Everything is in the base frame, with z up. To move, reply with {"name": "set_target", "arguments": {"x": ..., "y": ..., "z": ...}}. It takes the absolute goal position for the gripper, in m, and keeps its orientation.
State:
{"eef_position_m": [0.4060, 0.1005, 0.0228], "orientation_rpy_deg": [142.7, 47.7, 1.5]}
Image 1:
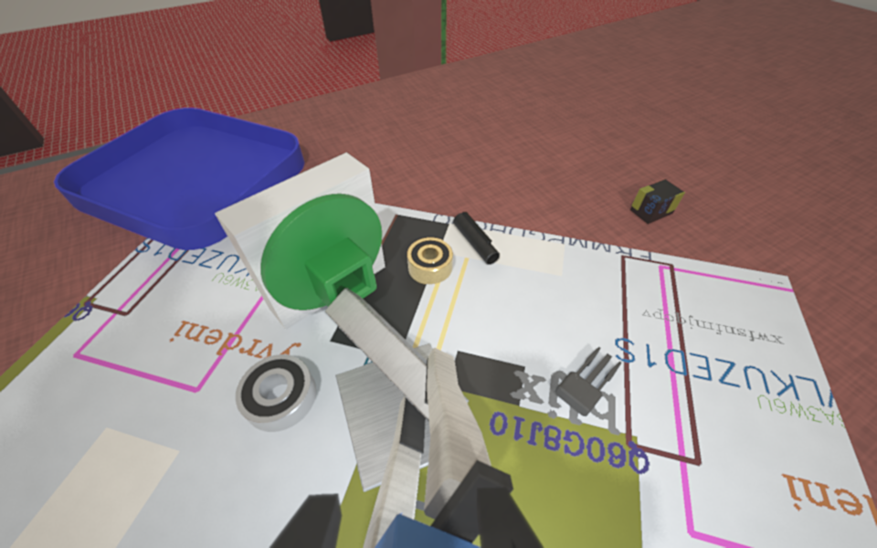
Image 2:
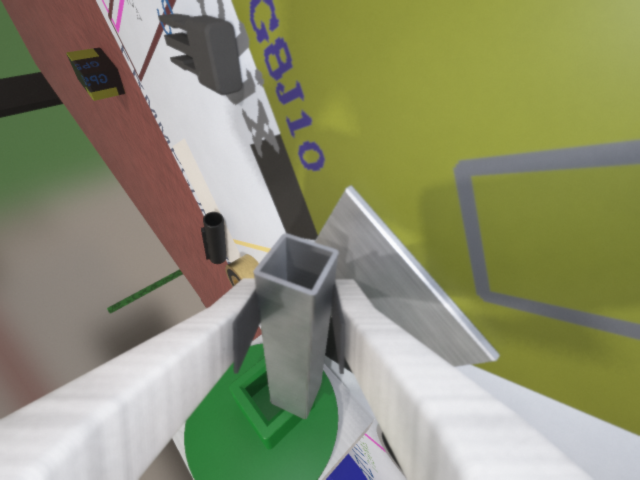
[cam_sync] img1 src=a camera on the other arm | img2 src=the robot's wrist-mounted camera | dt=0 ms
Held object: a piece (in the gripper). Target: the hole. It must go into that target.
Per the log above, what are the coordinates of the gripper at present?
[0.4060, 0.1005, 0.0228]
